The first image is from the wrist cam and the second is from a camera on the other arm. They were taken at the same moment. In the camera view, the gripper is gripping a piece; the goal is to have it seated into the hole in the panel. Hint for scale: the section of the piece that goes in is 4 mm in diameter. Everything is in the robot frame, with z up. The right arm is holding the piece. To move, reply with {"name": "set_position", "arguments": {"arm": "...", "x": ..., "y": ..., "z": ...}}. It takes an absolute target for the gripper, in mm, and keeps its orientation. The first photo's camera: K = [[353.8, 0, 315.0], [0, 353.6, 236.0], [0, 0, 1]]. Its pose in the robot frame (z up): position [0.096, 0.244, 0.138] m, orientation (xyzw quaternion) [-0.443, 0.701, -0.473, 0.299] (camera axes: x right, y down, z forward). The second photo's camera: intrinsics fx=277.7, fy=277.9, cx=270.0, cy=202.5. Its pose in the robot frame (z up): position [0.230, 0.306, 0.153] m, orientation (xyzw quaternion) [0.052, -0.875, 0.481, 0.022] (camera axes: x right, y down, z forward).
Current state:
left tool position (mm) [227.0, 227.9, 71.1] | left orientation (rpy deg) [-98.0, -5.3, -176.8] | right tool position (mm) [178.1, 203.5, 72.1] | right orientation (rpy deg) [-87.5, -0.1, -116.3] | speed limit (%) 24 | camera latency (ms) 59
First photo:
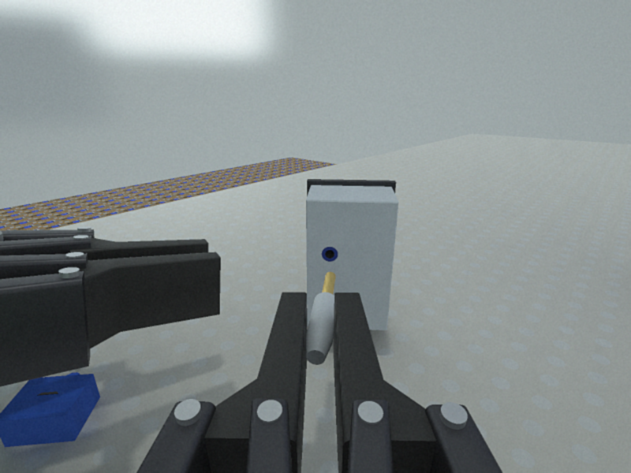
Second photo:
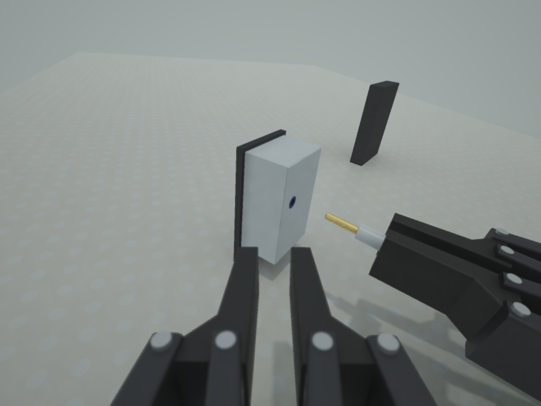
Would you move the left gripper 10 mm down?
{"name": "set_position", "arguments": {"arm": "left", "x": 227.0, "y": 227.9, "z": 61.1}}
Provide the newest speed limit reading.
24%
